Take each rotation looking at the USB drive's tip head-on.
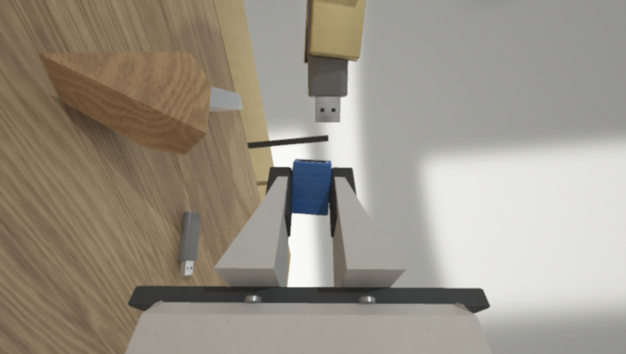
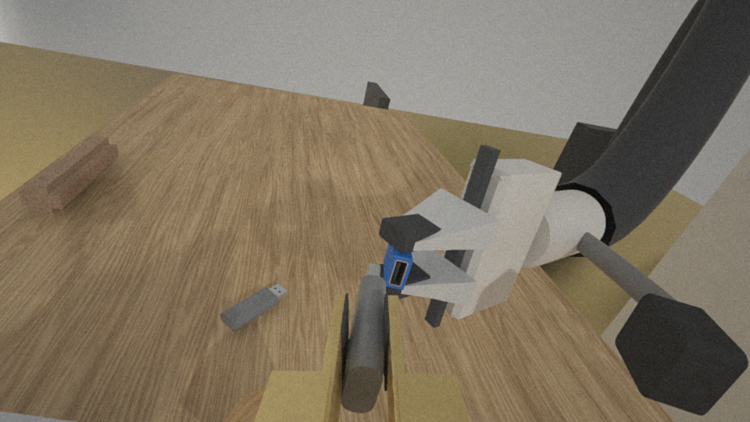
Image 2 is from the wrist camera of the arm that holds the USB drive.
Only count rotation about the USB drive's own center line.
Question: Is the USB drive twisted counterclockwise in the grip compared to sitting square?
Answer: Yes
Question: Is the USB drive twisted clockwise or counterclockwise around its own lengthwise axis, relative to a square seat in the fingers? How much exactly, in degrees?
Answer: Counterclockwise, 12°
